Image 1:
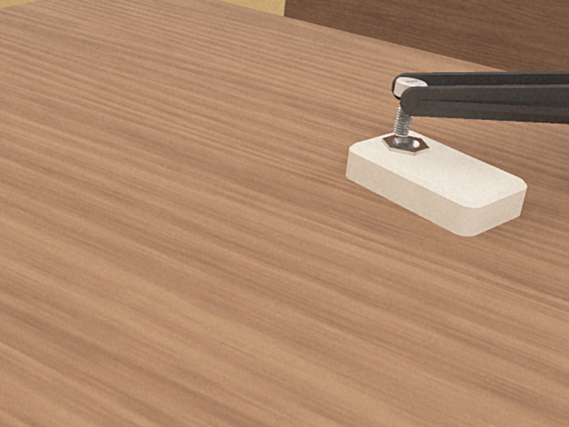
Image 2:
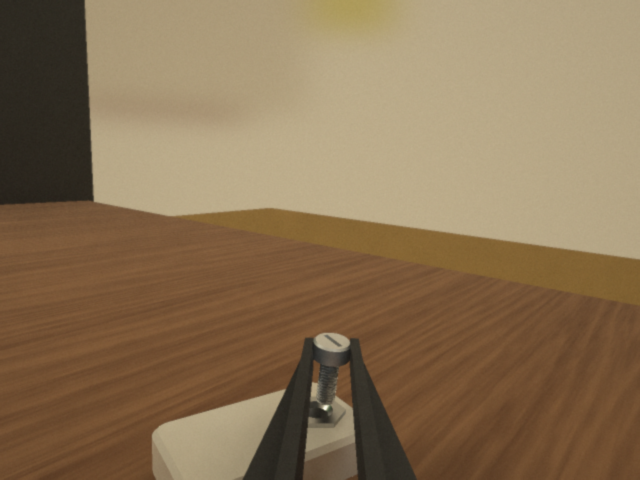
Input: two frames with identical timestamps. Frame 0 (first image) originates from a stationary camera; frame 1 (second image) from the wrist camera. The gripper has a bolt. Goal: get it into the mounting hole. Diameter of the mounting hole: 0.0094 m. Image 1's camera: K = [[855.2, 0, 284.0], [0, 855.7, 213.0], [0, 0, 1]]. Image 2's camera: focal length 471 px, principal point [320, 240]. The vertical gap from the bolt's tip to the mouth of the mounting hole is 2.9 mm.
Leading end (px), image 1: [400, 134]
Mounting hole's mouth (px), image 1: [405, 142]
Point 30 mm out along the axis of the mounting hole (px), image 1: [416, 84]
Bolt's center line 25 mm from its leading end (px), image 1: [411, 85]
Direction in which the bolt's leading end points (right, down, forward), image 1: [-0.16, 0.91, 0.38]
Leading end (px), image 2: [325, 400]
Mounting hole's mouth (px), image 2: [316, 409]
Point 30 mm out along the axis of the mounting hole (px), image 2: [319, 339]
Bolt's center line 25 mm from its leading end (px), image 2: [332, 344]
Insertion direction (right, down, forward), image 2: [-0.04, 0.98, 0.18]
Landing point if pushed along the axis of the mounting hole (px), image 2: [324, 406]
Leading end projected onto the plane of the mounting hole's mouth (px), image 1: [399, 140]
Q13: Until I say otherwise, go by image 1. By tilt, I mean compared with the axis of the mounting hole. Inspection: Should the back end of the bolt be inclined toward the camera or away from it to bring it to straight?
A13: The back end should be inclined 5.3° toward the camera.
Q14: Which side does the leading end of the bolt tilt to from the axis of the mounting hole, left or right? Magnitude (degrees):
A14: Left, 2.9°
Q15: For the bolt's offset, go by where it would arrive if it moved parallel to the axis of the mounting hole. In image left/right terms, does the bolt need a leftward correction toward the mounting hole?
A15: No
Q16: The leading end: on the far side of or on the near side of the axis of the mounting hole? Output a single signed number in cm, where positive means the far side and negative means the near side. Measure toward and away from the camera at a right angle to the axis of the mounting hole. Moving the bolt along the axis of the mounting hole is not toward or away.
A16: +0.23
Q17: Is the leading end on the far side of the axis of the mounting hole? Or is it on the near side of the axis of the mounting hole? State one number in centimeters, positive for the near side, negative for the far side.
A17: -0.23
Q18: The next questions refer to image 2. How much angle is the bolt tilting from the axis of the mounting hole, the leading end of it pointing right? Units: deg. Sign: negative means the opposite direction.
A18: -4.2
